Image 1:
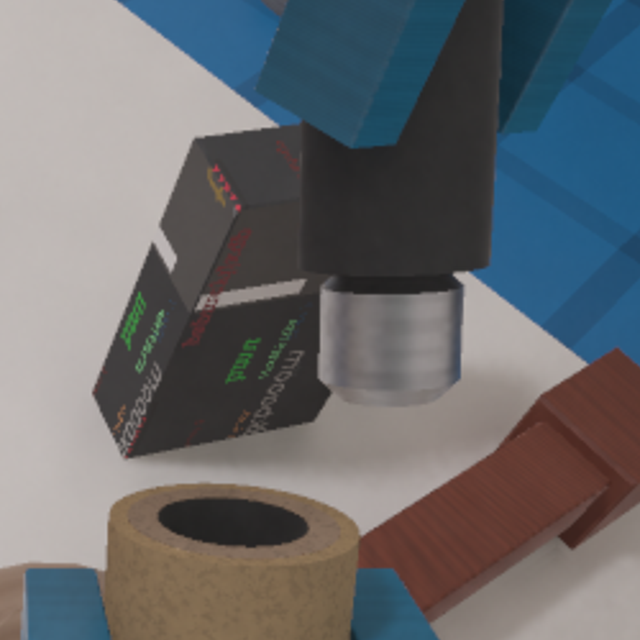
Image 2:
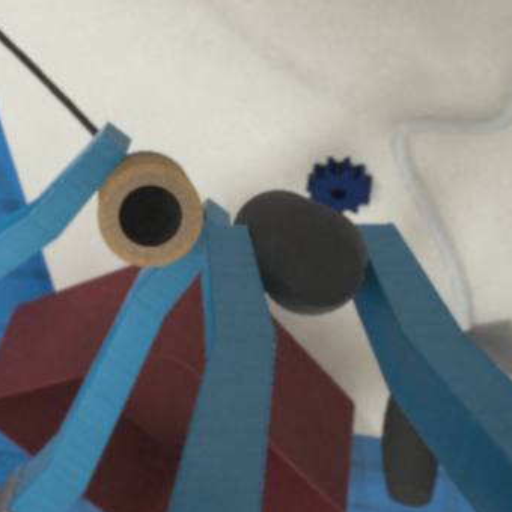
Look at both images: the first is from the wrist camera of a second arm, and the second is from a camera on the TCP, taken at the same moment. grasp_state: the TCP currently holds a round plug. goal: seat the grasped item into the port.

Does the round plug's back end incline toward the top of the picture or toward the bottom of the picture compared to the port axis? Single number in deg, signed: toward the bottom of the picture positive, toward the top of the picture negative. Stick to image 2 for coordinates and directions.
-5

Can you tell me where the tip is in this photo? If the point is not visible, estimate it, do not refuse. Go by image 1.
(387, 397)

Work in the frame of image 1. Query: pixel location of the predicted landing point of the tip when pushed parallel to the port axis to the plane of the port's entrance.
(378, 475)

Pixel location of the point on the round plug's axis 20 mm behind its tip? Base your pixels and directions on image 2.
(284, 240)

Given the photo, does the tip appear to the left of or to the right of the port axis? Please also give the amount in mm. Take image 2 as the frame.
right, 24 mm

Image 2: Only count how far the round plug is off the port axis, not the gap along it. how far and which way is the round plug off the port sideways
24 mm right

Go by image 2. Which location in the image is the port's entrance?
(150, 216)

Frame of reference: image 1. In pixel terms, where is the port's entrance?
(232, 521)

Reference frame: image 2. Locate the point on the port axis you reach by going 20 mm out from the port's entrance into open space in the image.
(156, 237)

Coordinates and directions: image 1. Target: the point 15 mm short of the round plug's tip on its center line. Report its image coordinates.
(392, 255)

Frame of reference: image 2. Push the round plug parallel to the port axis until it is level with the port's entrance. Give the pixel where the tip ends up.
(256, 217)

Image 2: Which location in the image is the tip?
(264, 226)

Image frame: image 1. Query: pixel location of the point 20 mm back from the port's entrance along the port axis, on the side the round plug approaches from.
(248, 321)
